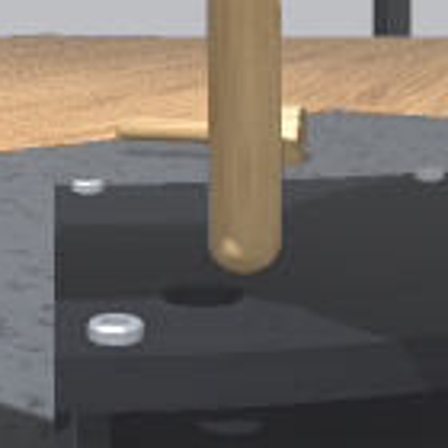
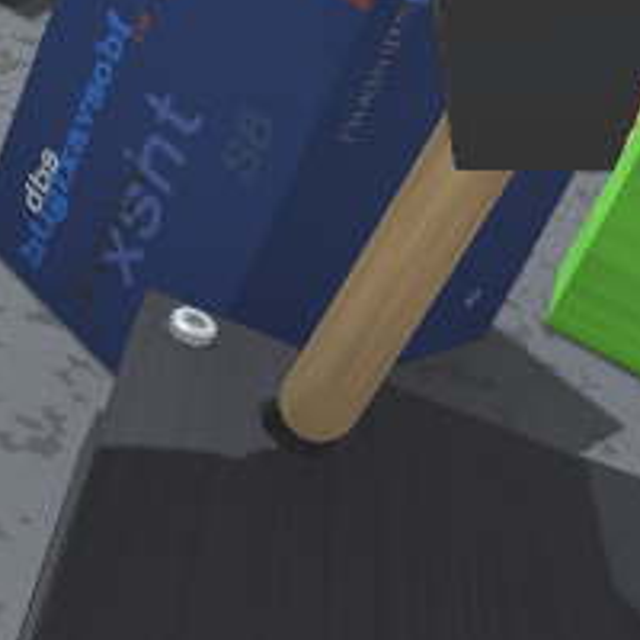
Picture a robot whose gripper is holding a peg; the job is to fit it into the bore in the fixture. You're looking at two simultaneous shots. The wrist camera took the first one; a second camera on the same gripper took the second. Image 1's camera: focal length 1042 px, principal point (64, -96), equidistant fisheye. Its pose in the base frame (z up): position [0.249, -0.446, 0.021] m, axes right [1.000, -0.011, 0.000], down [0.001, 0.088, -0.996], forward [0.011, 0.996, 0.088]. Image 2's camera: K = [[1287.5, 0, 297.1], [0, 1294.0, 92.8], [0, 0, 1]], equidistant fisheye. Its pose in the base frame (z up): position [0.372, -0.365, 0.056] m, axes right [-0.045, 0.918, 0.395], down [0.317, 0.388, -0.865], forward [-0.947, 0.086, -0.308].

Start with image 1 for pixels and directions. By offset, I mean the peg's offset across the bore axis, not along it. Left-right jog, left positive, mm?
4.4 mm
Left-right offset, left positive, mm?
-4.4 mm
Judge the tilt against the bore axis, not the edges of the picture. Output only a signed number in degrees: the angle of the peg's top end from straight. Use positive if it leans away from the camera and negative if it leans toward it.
4
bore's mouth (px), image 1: (201, 294)
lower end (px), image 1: (244, 272)
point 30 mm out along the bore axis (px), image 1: (204, 6)
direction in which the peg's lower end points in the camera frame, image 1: [0.00, 0.99, -0.16]
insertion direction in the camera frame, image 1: [0.00, 1.00, -0.09]
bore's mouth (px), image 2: (299, 427)
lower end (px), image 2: (302, 430)
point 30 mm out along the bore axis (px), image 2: (432, 169)
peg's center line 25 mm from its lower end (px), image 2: (433, 218)
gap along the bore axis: 2.4 mm
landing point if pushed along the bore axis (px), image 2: (291, 449)
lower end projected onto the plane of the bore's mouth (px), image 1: (243, 294)
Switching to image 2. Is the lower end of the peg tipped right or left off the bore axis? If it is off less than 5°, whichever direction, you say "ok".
ok
